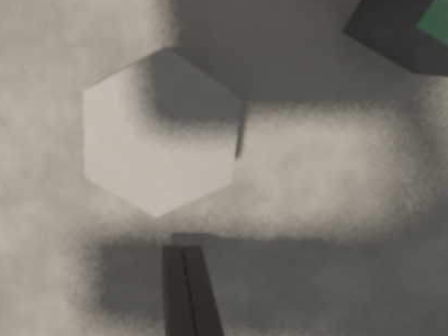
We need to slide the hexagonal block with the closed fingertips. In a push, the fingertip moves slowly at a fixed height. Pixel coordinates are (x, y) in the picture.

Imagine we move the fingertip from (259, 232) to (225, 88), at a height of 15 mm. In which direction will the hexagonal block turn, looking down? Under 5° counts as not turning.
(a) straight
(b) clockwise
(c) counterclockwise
c
